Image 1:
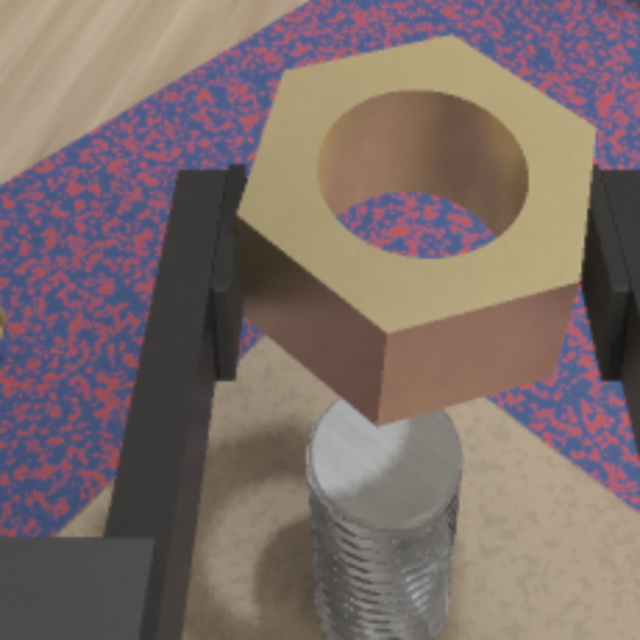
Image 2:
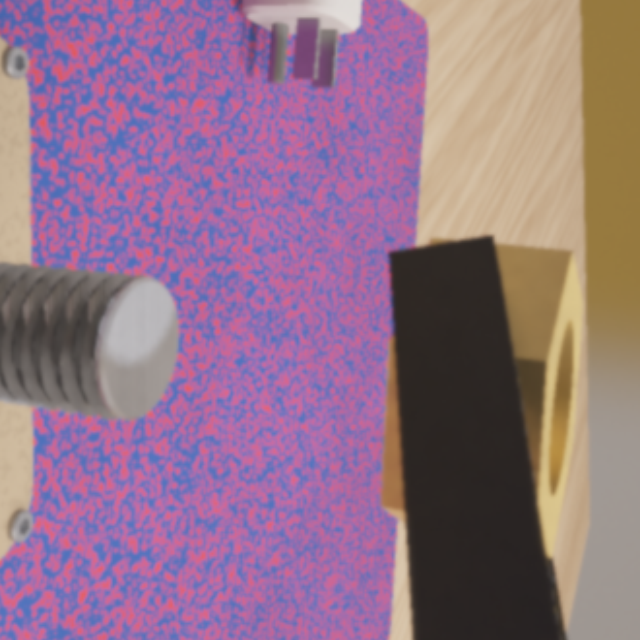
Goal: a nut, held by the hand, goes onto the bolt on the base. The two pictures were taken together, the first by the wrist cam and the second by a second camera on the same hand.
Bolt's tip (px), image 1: (385, 451)
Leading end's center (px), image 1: (410, 270)
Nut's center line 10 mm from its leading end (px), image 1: (417, 213)
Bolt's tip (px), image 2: (144, 348)
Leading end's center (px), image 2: (421, 386)
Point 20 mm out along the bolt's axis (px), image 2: (279, 365)
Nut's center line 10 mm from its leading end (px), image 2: (502, 398)
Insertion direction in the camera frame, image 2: [-0.92, -0.05, 0.38]
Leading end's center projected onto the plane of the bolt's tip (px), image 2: (153, 352)
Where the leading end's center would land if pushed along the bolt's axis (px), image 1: (402, 443)
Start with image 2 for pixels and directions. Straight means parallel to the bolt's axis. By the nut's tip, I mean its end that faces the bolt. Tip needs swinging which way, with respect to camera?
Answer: Away from the camera.
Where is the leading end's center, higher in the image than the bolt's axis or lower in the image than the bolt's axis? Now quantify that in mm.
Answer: 0.3 mm lower
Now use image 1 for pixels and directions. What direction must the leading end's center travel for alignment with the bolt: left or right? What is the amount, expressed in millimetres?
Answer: 2.1 mm left
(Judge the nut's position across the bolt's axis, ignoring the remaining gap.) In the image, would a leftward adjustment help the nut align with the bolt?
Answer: Yes
